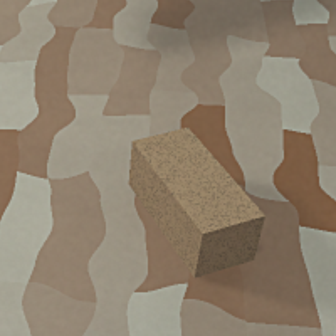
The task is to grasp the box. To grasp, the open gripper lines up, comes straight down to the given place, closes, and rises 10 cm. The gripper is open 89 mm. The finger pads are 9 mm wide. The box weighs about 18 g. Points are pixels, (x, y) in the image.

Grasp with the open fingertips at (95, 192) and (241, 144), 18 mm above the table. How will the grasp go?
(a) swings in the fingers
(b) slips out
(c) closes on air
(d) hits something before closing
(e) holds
e
